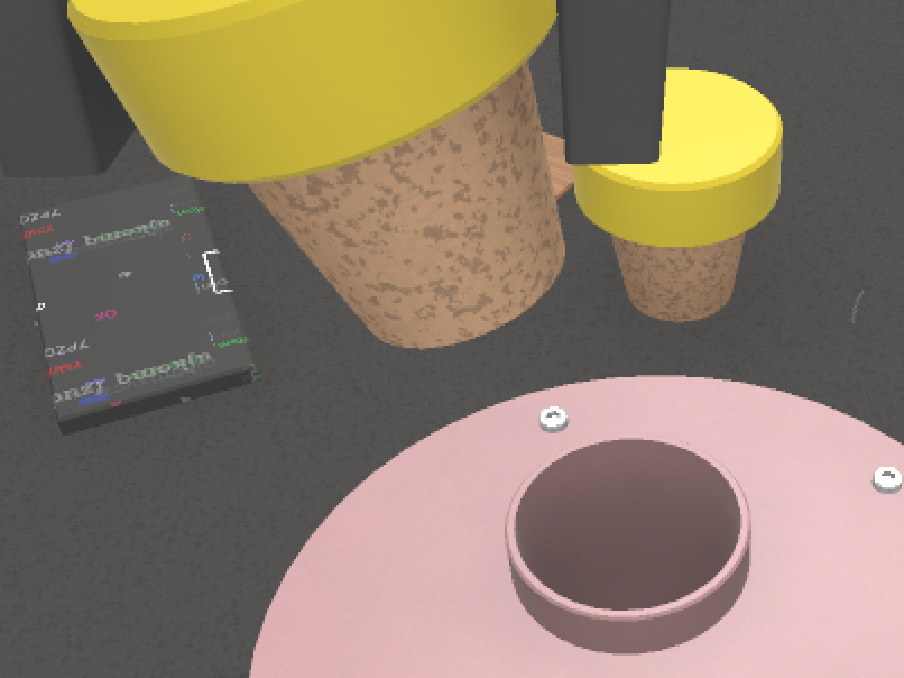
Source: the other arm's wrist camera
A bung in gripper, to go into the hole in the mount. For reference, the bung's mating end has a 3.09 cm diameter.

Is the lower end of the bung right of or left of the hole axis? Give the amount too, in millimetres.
Left, 16 mm

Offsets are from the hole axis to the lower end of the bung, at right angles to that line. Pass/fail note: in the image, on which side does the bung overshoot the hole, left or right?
Left

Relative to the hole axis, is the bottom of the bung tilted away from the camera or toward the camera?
Toward

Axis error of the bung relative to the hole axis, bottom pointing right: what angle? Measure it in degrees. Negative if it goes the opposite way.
14.0

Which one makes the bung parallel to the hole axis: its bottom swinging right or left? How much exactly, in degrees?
Left, 14.0°
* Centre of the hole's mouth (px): (628, 520)
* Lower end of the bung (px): (464, 278)
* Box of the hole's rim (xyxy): [514, 439, 740, 609]
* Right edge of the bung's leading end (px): (564, 245)
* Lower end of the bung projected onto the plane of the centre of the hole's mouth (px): (509, 529)
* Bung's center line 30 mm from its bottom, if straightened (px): (419, 27)
